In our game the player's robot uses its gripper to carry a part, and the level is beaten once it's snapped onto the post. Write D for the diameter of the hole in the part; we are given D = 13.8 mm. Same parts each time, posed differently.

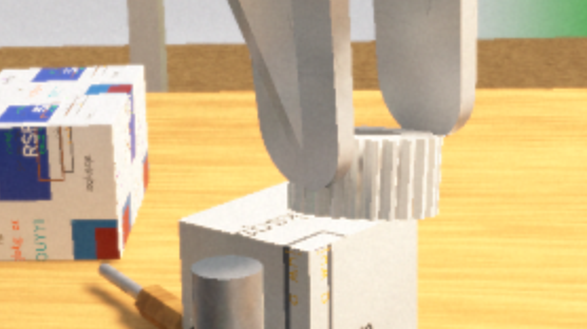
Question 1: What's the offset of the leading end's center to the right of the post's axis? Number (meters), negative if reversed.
0.0258
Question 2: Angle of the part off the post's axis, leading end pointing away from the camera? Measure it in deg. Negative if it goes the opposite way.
-8
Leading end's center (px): [361, 209]
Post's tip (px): [226, 267]
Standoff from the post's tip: 0.0044 m

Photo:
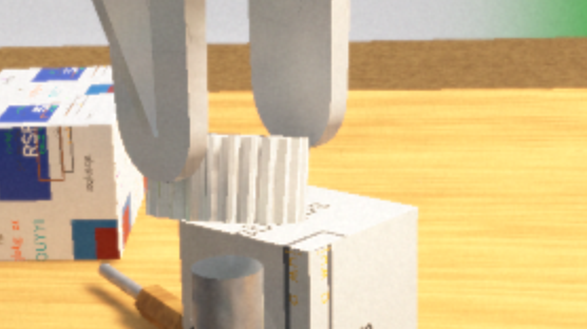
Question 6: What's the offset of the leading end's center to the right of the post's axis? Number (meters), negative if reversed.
0.0000
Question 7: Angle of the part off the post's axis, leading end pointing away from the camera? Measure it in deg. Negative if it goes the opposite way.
-13
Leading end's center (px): [225, 217]
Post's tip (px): [226, 267]
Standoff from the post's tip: 0.0096 m

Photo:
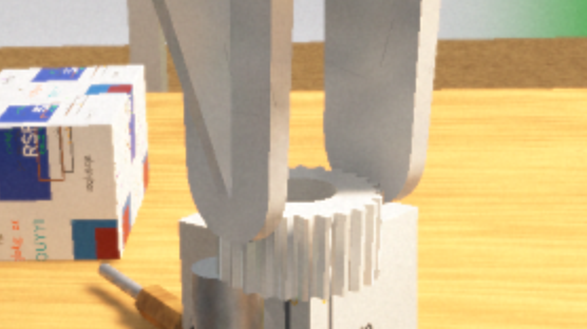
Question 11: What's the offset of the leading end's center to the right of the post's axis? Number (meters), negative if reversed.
0.0129
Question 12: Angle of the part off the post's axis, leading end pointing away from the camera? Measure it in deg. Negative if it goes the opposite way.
2
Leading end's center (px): [297, 269]
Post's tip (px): [226, 267]
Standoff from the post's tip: 0.0015 m

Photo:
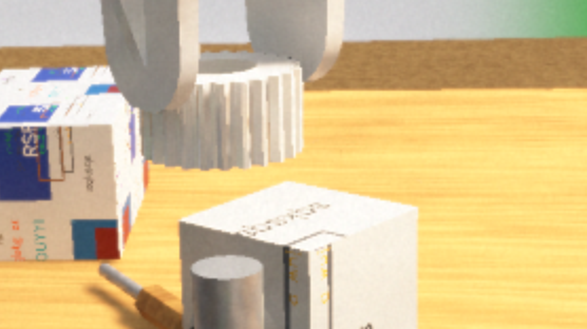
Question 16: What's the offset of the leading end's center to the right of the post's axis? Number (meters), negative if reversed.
-0.0001
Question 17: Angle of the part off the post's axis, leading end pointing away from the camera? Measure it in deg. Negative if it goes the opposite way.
0
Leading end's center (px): [221, 149]
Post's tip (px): [226, 267]
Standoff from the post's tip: 0.0226 m
